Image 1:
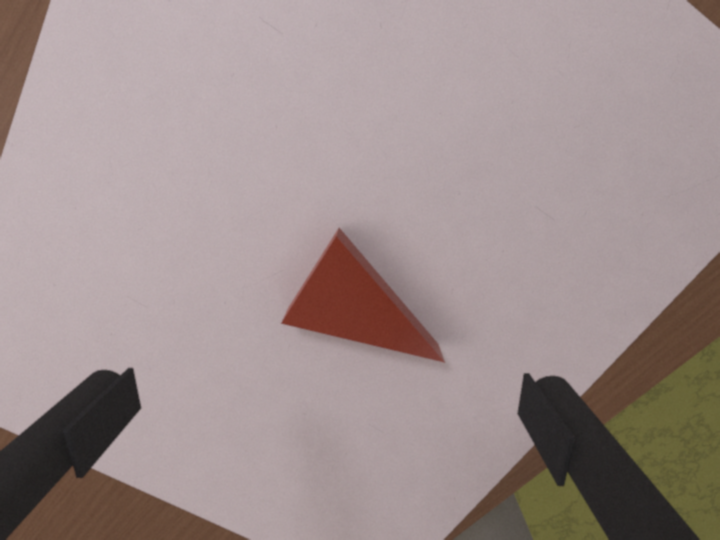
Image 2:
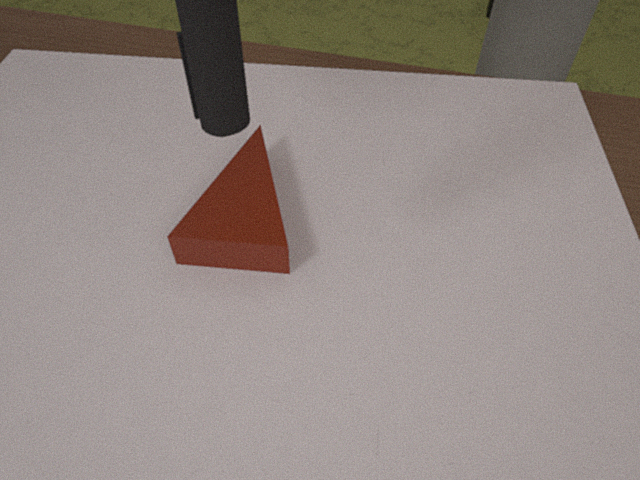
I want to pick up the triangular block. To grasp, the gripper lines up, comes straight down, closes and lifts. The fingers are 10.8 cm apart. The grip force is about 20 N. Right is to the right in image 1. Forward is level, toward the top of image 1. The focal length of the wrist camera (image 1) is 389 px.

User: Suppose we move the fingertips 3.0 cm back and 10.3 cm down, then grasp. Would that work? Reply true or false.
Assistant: true

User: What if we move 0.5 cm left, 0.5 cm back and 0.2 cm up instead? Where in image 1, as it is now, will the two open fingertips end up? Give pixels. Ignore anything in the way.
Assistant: (121, 408) and (502, 413)

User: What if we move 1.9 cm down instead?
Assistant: (169, 353) and (498, 358)
